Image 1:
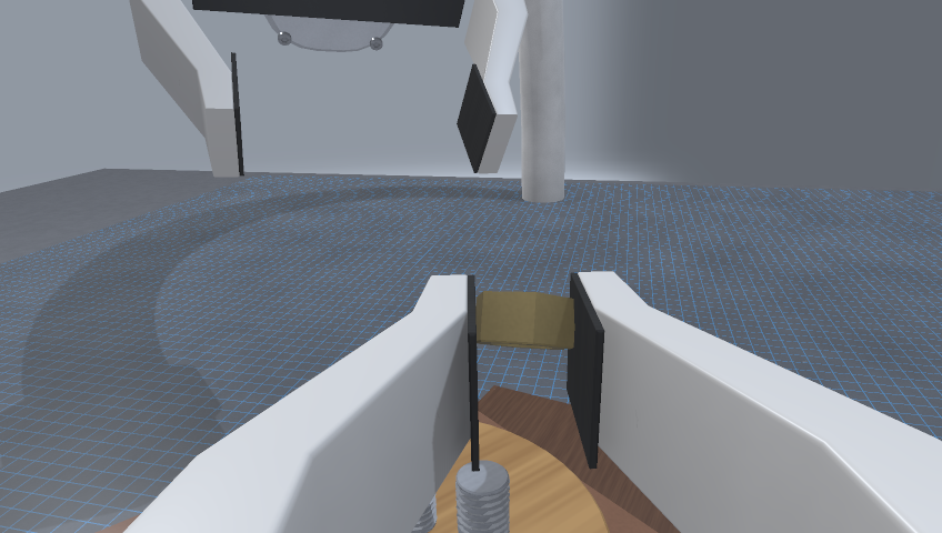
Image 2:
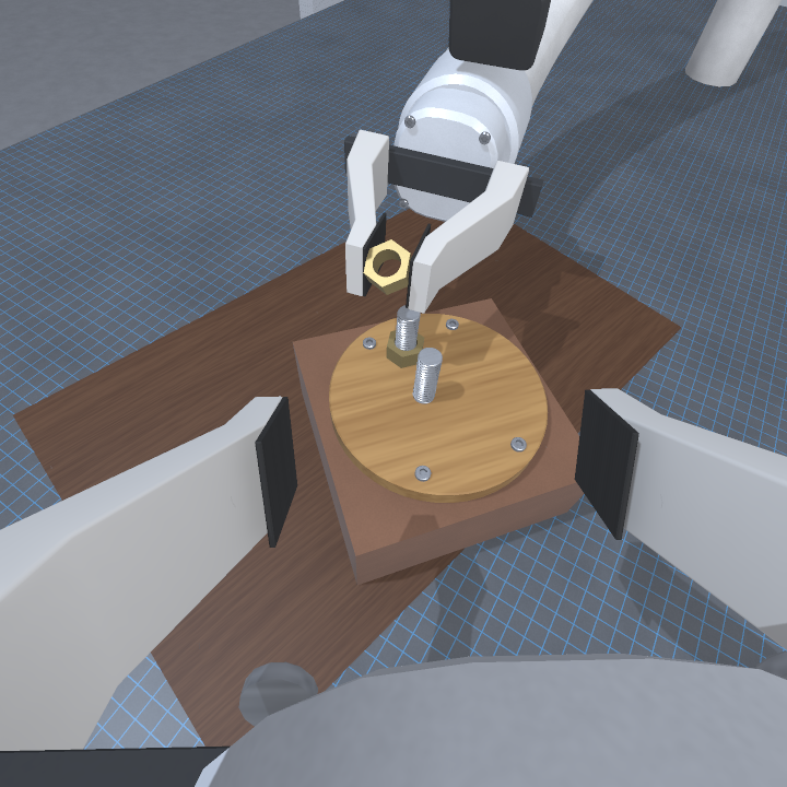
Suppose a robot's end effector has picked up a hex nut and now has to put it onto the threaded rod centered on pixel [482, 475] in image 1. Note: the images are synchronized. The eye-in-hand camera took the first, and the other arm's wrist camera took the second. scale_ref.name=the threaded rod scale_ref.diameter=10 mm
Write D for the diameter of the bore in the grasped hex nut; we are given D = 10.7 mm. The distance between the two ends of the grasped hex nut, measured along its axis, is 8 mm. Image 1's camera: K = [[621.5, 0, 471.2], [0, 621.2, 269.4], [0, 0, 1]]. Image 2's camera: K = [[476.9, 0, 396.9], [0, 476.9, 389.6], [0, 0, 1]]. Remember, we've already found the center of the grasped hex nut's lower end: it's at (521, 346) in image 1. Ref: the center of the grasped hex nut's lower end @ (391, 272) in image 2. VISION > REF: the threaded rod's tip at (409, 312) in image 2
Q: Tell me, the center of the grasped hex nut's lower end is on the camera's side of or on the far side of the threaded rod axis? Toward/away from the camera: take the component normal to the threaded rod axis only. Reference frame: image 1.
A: Far side
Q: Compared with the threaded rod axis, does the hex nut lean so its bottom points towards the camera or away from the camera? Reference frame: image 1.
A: Towards
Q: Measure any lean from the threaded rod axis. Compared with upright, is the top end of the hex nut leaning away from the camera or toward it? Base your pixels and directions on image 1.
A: away
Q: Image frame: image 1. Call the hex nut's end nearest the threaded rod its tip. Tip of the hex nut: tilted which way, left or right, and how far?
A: 4° to the left
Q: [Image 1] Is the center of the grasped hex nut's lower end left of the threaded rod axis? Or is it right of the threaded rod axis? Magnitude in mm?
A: Right, 7 mm
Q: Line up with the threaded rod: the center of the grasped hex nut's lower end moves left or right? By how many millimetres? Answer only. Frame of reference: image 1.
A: Left, 7 mm
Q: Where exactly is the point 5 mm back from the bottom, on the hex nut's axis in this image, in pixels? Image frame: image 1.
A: (523, 317)
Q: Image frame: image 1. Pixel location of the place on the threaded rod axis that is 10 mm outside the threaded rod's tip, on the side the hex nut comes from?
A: (481, 428)
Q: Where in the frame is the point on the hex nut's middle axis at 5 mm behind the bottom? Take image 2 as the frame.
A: (388, 267)
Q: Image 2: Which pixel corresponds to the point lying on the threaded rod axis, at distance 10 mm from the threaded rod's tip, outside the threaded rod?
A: (410, 295)
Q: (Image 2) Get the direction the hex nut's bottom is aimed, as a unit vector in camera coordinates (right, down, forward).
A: [0.19, 0.16, 0.97]
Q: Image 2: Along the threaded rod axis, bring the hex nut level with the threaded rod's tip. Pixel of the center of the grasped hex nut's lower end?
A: (388, 315)
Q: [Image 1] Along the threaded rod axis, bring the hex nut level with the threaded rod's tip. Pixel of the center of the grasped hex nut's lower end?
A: (521, 458)
